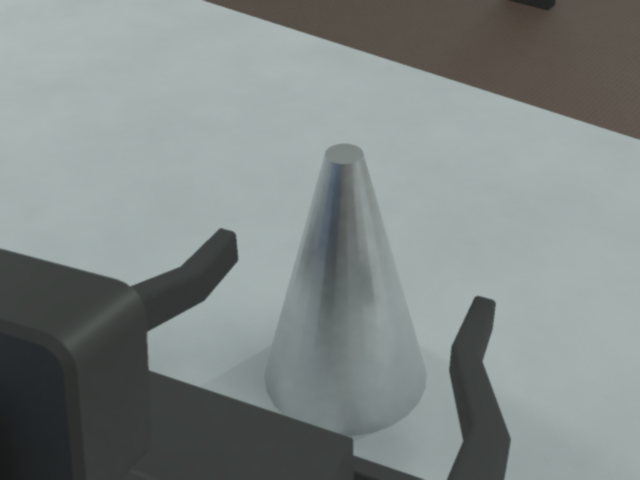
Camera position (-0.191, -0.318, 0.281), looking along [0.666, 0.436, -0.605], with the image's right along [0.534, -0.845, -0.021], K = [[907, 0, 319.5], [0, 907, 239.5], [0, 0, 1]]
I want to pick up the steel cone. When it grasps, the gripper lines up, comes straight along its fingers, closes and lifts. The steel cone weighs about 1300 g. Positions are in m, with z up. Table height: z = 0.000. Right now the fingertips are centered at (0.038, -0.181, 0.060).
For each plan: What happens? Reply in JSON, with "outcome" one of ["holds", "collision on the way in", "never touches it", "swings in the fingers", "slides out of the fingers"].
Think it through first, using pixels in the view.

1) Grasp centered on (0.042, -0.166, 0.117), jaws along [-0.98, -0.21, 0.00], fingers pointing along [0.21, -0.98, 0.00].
Open fingertips: (266, 207) and (361, 72)
Their height above the table: 0.117 m
Way in: clear.
Between the pads: nothing. They close 0.002 m short of it.
Answer: {"outcome": "never touches it"}
